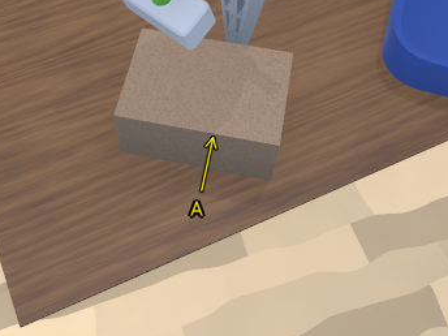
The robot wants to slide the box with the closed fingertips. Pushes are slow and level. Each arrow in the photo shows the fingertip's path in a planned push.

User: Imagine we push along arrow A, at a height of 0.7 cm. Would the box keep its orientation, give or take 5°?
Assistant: No
